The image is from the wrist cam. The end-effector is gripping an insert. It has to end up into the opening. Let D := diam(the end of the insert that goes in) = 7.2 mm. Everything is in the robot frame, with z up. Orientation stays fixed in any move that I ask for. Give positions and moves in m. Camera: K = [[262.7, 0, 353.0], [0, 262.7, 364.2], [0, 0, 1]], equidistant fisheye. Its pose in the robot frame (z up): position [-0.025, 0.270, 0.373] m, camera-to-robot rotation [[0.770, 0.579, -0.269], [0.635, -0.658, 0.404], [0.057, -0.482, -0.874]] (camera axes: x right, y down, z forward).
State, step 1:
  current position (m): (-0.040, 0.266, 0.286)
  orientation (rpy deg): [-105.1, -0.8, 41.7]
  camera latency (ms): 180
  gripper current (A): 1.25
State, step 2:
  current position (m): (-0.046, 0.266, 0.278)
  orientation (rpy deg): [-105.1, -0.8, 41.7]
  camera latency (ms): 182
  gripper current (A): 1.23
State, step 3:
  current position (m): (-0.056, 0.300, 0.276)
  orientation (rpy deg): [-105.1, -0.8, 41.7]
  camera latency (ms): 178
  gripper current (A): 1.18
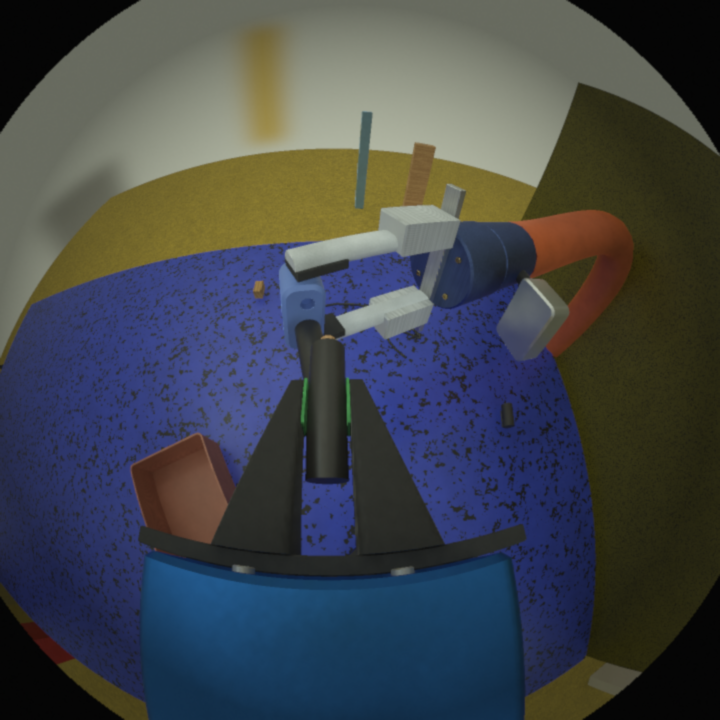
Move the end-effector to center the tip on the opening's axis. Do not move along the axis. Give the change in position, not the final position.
(-0.003, -0.004, 0.001)
